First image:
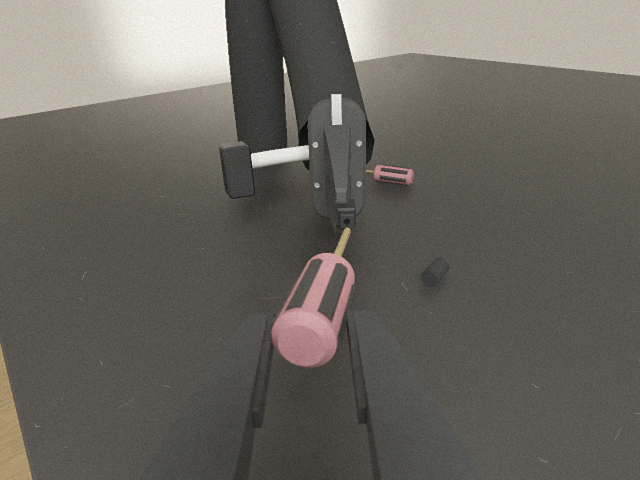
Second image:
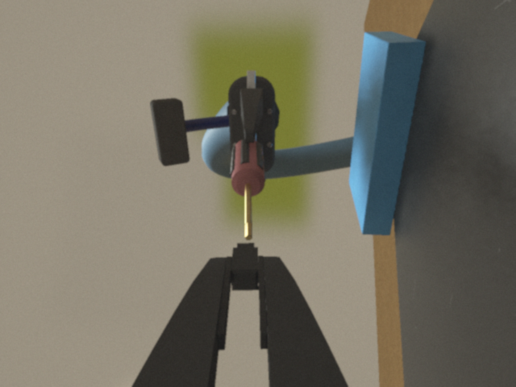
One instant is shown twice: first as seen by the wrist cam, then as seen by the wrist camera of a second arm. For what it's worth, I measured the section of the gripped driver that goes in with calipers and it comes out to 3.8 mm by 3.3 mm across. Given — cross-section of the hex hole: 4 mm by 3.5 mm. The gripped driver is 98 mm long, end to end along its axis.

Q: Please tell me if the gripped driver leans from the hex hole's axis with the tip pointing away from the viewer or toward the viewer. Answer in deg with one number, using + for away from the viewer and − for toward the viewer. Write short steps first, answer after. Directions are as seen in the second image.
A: Tip at [248, 238]
50 mm back along its center line: [248, 184]
If it were straight, that would be at [249, 197]
The difference has a component of 13.6 px toward the viewer
At about 1.49 px/mm, that's 13.6 / 1.49 = 9.1 mm
Its tail end leans asin(9.1 / 50) = 10° that way, so its tip points away from the viewer
Final answer: 10

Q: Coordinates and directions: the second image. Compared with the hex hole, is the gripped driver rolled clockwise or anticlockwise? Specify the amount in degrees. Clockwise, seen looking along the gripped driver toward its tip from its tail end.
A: Hard to tell from this view: somewhere between 11° clockwise and 22° anticlockwise. A closer look or another angle would help.

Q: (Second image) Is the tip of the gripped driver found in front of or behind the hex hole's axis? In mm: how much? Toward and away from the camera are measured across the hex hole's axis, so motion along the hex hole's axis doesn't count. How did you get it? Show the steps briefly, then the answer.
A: The second image: tip at [248, 238], hex hole at [245, 249]
The first image: tip at [347, 230], hex hole at [346, 221]
Let g be the gap along the axis, d the offset away from the second image's camera, and s the offset to the right in the second image
s ≈ 1.1 mm
In the second image it looks 5.5 mm out along the axis: 0.53 g - 0.85 d + 0.01 s = 5.5
In the first image it looks -0.2 mm across the axis (right is positive): 1.0 d - 0.04 s = -0.2
Solving: g = 10.1 mm, d = -0.2 mm
Final answer: in front, 0.2 mm

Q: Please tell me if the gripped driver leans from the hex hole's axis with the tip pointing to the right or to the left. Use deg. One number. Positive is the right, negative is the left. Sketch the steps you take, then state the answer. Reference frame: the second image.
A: Tip at [248, 238]
50 mm back along its center line: [248, 184]
If it were straight, that would be at [249, 197]
The difference has a component of 1.7 px to the left
At about 1.61 px/mm, that's 1.7 / 1.61 = 1.1 mm
Its tail end leans asin(1.1 / 50) = 1° that way, so its tip points to the right
Final answer: 1

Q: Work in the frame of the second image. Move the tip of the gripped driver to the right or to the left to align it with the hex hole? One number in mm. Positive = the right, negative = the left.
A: -1.1

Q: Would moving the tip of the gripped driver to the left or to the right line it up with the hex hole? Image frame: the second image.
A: left
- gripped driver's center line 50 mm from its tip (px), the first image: [329, 274]
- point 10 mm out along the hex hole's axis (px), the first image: [347, 228]
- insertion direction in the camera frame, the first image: [0.02, -0.39, 0.92]
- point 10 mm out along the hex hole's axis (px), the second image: [246, 238]
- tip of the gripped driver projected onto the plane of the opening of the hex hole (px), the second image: [248, 249]
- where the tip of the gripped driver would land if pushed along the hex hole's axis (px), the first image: [346, 223]

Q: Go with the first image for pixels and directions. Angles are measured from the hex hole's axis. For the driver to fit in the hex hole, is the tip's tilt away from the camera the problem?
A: Yes

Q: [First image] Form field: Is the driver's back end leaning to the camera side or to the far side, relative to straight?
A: The back end leans 2° to the camera side.
